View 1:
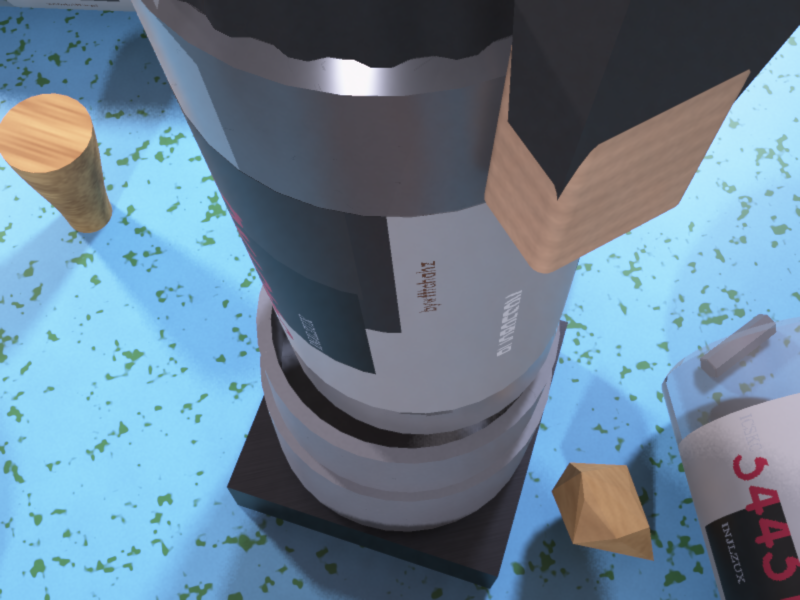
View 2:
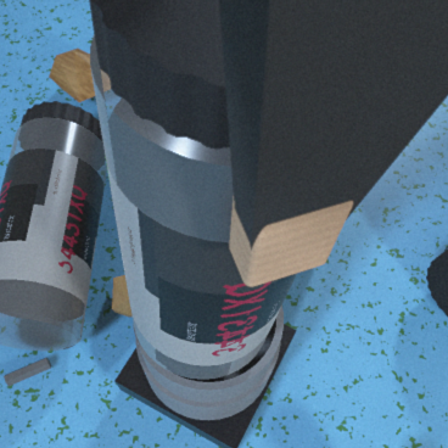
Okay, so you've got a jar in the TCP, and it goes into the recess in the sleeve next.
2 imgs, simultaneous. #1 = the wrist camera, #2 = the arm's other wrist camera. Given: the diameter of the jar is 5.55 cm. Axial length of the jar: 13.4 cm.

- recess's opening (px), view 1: (408, 315)
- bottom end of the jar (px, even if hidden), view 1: (421, 304)
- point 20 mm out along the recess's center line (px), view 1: (410, 272)
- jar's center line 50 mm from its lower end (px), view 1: (414, 190)
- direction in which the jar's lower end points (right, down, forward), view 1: [0.04, 0.36, 0.93]
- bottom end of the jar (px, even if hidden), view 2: (201, 315)
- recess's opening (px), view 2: (208, 315)
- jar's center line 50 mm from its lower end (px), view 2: (210, 250)
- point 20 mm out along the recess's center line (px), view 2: (209, 295)
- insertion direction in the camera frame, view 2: [-0.02, 0.42, 0.91]
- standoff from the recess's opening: 2.2 mm
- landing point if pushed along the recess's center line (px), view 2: (201, 317)
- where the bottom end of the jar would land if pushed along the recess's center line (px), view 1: (421, 308)

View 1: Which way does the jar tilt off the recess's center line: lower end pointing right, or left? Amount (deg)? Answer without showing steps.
right, 3°

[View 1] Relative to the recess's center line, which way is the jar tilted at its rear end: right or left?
left

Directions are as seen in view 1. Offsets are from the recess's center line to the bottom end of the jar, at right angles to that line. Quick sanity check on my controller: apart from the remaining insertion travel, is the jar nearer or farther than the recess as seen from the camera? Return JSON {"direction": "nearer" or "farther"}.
{"direction": "farther"}

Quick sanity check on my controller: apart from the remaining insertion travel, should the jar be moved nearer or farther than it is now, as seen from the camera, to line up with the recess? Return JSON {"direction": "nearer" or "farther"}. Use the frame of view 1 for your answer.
{"direction": "nearer"}

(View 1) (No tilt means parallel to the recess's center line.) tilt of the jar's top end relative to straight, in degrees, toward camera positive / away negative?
+3°

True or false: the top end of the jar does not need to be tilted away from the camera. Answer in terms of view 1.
False

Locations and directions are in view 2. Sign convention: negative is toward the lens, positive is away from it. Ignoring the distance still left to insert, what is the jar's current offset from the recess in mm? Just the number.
-0.9

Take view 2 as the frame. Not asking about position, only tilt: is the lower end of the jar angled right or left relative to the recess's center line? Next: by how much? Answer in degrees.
left, 4°

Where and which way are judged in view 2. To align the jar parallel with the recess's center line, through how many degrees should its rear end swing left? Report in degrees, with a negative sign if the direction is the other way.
4
